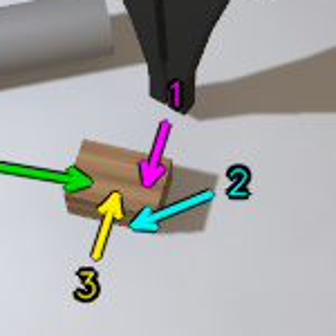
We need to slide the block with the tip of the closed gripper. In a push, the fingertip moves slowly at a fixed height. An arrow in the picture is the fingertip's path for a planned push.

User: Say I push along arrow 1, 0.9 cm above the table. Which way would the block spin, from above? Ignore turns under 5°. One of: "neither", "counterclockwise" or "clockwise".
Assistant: clockwise
